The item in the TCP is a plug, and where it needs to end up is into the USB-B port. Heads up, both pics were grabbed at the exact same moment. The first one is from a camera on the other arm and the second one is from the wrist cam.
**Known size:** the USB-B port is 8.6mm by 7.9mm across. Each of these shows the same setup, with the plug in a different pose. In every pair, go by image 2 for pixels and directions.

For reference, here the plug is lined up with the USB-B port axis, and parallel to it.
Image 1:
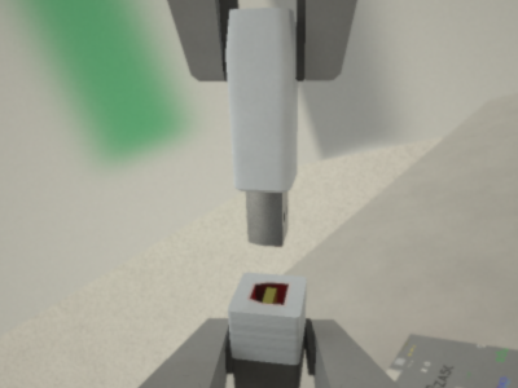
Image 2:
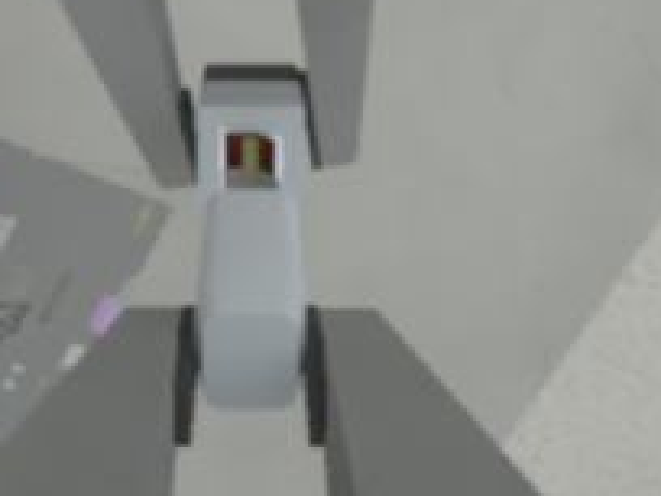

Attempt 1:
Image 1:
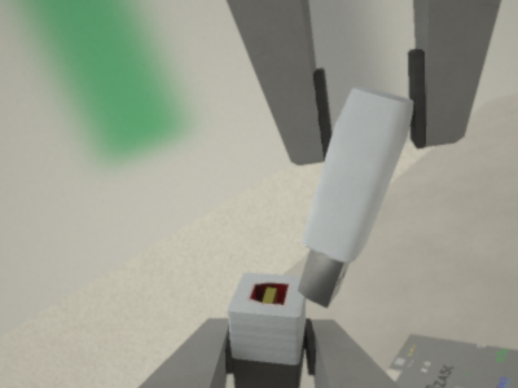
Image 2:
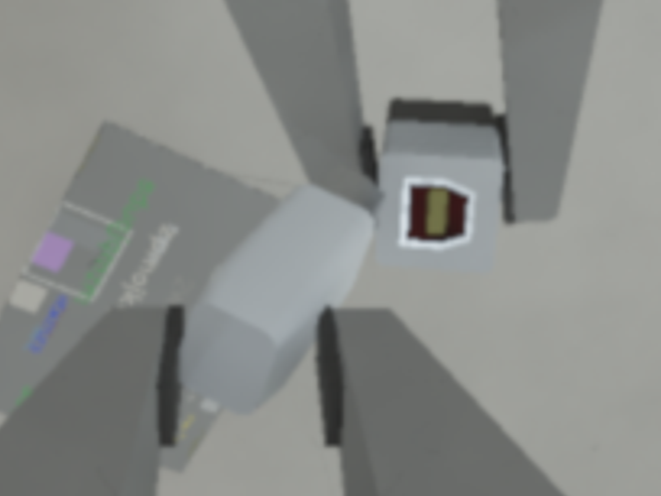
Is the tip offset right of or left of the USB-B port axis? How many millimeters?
Left, 10.9 mm
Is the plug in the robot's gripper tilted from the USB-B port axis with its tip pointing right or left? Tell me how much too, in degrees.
Right, 13 degrees
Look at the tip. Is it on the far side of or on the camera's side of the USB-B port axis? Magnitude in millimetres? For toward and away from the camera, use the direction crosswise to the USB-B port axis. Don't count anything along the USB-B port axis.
Camera's side, 1.9 mm
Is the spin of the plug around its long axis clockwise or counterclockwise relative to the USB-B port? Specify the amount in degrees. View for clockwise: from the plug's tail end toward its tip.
Clockwise, 17 degrees
